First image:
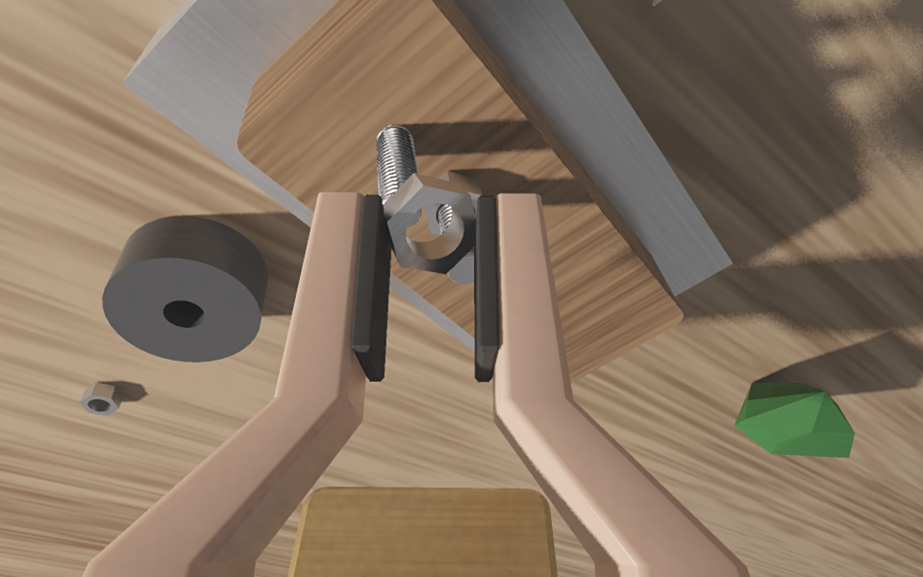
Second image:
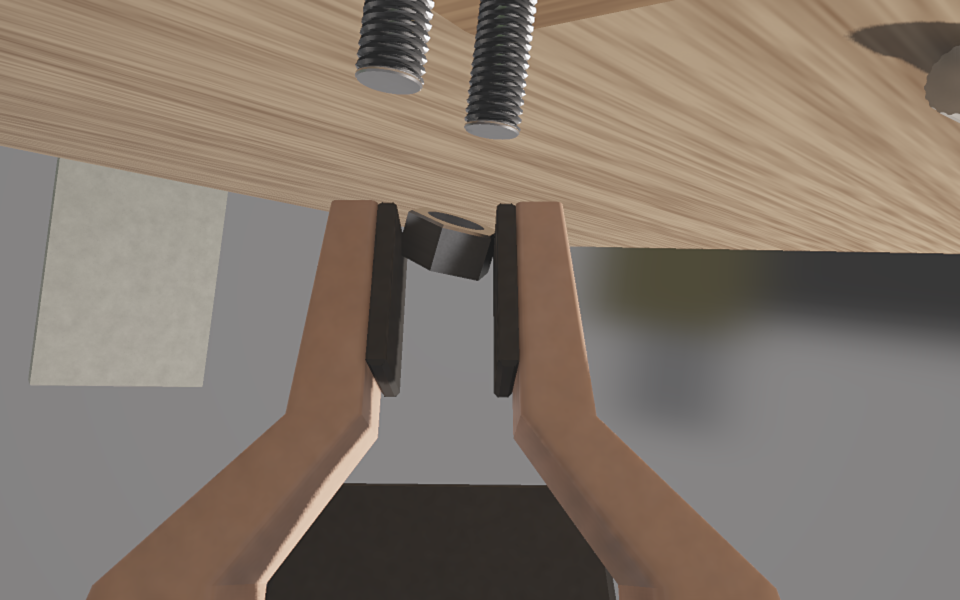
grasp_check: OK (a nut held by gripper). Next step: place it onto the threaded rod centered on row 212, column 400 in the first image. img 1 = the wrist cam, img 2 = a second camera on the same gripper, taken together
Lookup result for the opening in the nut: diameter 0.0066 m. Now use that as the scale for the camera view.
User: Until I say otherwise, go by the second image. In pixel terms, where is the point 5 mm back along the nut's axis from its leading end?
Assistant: (444, 262)

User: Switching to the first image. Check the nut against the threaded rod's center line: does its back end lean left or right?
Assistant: Right

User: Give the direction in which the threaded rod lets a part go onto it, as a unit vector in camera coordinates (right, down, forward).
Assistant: [-0.12, -0.67, 0.73]

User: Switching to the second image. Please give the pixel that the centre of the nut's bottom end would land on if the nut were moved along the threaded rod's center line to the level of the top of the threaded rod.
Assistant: (466, 142)

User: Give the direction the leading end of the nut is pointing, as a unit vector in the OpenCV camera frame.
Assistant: [0.29, -0.92, -0.25]

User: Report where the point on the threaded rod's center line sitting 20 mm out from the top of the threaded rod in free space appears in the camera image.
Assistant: (466, 324)

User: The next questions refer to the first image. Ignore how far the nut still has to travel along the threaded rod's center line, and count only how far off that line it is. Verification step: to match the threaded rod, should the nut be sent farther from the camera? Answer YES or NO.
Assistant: YES

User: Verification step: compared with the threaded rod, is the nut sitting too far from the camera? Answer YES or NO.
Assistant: NO

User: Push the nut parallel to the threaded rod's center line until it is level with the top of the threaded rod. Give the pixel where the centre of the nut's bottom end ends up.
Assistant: (419, 175)

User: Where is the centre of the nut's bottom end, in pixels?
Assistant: (424, 216)

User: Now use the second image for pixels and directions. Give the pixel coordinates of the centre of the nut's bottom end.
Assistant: (456, 220)

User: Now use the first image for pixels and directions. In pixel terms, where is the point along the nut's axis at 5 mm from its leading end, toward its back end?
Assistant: (435, 231)

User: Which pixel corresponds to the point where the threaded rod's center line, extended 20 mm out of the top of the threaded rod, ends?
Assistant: (409, 318)

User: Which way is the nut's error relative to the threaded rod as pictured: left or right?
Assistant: Right

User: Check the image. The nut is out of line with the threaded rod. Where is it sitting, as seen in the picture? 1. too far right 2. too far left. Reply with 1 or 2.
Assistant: 1

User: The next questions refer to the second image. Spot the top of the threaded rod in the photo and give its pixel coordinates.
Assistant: (491, 132)

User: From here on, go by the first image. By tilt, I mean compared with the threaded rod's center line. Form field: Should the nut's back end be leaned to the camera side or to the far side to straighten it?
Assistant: The back end should be leaned 15° to the far side.

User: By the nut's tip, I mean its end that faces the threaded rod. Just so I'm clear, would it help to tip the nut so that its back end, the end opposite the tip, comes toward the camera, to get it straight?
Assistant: No

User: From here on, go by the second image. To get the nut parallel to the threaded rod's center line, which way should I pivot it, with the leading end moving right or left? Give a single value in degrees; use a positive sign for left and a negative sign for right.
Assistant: 9

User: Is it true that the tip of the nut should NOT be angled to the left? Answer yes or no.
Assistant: no
